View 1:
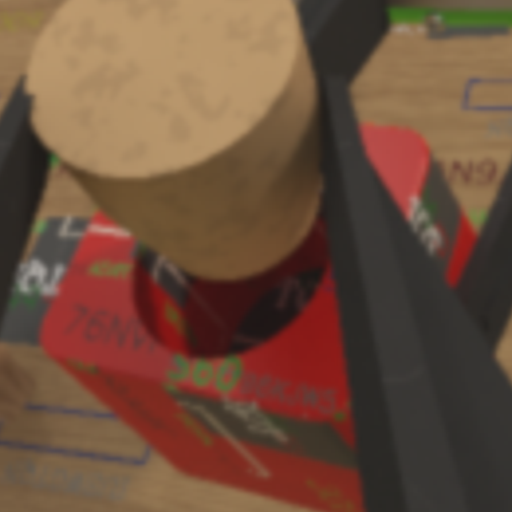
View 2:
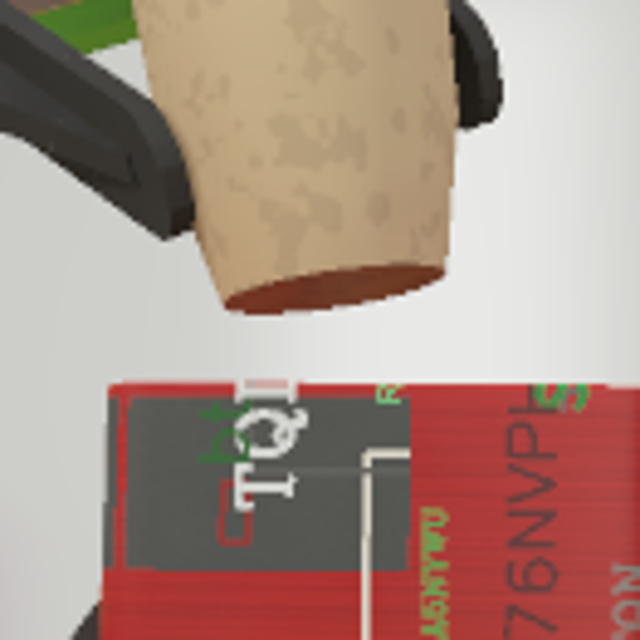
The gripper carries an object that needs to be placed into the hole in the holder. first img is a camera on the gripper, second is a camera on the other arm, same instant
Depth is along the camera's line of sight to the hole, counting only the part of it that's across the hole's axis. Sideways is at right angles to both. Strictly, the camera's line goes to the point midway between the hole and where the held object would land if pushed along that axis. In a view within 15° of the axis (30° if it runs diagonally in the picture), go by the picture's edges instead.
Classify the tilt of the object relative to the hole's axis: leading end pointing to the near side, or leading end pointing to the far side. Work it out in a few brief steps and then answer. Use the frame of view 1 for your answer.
Leading end at (234, 198)
30 mm back along its center line: (162, 57)
If it were straight, that would be at (124, 54)
The difference has a component of 23.1 px to the near side
At about 5.93 px/mm, that's 23.1 / 5.93 = 3.9 mm
Its back end leans asin(3.9 / 30) = 7° that way, so its leading end points to the far side
=> Far side

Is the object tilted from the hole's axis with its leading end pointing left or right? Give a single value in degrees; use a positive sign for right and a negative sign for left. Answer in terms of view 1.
-6

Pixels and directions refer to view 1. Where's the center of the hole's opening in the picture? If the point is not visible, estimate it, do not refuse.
(230, 252)

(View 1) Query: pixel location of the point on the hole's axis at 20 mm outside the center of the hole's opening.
(163, 170)

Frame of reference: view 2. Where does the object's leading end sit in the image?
(334, 290)

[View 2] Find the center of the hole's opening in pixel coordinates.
(386, 405)

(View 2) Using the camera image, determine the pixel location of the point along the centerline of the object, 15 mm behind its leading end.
(312, 140)

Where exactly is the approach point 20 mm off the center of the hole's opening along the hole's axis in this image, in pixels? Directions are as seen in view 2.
(389, 203)

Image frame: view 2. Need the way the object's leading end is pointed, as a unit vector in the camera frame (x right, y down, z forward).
[0.15, 0.98, -0.09]

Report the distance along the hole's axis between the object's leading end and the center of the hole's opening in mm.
10.9 mm

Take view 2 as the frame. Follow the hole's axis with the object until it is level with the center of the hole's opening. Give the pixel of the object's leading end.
(333, 403)

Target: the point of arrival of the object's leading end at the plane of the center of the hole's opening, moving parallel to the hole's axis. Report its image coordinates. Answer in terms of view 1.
(268, 242)

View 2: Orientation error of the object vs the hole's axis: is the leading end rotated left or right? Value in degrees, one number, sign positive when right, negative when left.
+9

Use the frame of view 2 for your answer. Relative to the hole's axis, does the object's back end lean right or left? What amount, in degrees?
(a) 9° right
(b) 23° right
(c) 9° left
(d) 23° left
c
